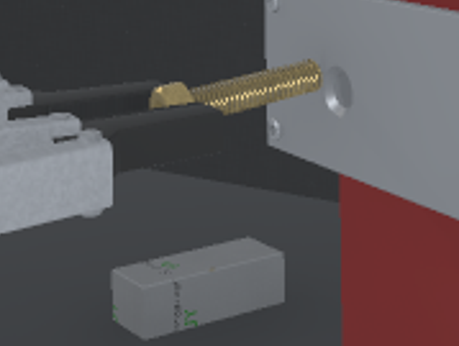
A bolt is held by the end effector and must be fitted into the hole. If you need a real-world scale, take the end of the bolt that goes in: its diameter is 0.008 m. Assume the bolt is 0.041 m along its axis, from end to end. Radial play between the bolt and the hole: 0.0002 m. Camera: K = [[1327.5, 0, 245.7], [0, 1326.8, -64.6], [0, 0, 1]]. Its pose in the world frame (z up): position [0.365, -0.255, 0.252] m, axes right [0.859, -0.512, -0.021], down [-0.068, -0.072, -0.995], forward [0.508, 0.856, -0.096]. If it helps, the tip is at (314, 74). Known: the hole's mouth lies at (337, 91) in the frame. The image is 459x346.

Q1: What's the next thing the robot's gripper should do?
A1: Swing the bolt's rear end 5° toward the top of the picture and 4° to the near side, pivoting on its tip. Shift the bolt 0.47 cm toward the bottom of the picture and 0.49 cm to the near side. Then push it straight in.

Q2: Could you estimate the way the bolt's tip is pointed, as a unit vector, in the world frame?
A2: [0.99, -0.04, 0.11]

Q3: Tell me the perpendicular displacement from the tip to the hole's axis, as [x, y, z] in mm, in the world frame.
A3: [0.0, -5.9, -3.4]

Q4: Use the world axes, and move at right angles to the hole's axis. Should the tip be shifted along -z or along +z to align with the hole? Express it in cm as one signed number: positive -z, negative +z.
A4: 0.34

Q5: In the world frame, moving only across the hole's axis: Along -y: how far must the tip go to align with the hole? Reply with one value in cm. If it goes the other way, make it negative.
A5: 0.59
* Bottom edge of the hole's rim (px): (340, 108)
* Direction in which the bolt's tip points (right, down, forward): [0.87, -0.17, 0.46]
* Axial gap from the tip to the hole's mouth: 0.27 cm
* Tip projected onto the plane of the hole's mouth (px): (323, 73)
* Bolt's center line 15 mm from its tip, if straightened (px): (261, 82)
